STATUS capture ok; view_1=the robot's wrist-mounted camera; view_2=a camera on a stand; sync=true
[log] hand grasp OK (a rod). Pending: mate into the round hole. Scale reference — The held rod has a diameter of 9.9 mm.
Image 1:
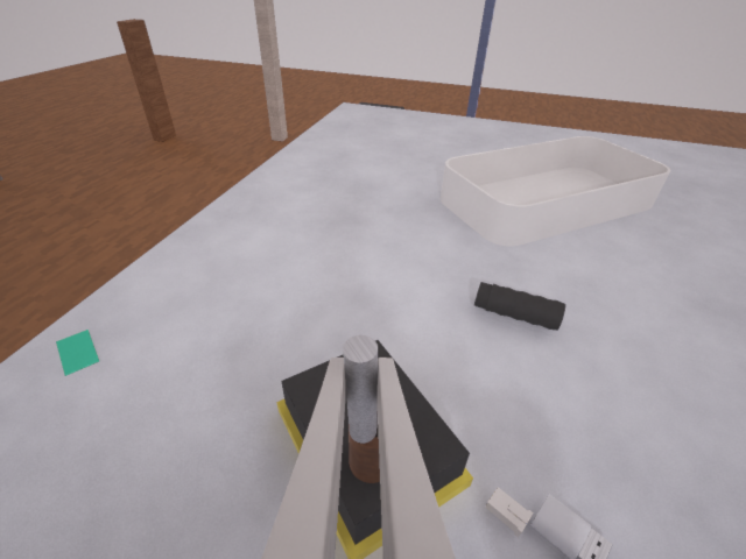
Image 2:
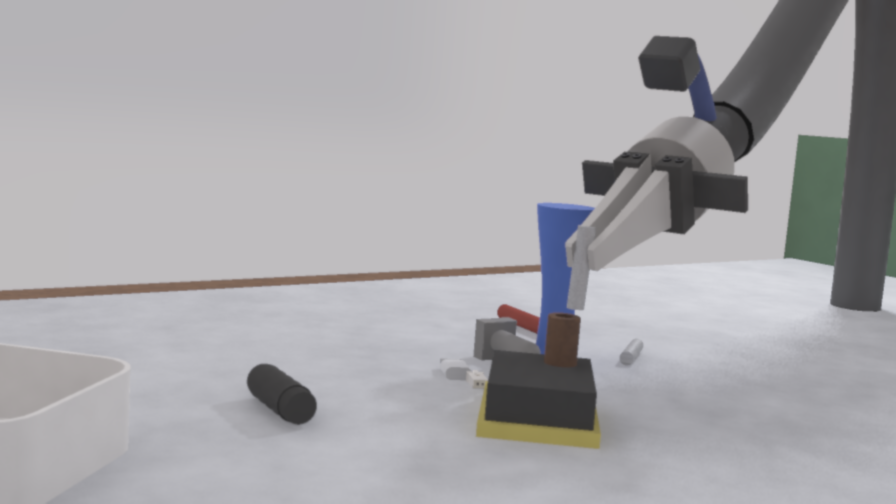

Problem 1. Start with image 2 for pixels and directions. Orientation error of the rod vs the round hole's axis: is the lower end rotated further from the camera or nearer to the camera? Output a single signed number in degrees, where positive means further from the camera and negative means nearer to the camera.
-2
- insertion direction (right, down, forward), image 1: [-0.03, 0.78, 0.62]
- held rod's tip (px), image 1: (363, 429)
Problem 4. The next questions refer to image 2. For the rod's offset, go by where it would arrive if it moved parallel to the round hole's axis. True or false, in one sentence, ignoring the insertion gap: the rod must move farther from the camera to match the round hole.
False, it must not move farther from the camera.
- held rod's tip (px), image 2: (575, 308)
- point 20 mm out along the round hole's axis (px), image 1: (374, 392)
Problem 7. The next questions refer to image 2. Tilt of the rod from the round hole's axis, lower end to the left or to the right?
left
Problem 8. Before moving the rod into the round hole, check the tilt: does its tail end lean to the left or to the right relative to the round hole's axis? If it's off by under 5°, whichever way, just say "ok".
ok
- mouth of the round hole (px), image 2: (564, 315)
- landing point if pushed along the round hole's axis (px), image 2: (574, 316)
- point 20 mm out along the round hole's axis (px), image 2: (567, 280)
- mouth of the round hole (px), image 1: (373, 424)
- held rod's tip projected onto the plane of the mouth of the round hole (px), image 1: (362, 436)
